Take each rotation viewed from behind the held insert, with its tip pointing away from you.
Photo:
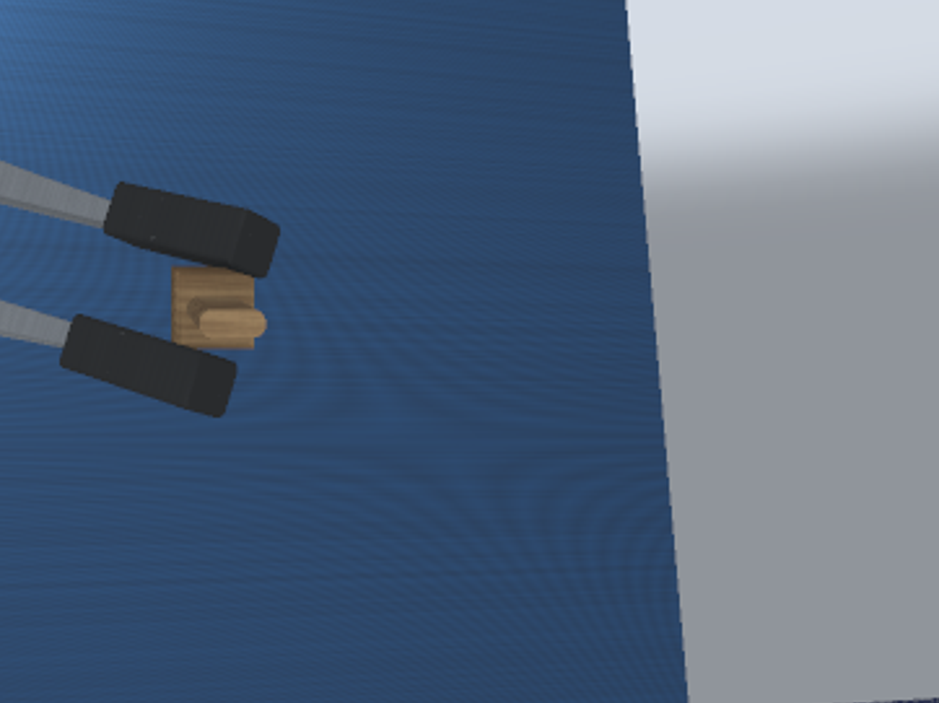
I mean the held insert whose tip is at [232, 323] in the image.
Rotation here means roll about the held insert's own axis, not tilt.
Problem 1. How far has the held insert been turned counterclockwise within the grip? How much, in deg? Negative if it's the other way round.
-18
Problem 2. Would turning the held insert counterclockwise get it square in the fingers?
Yes
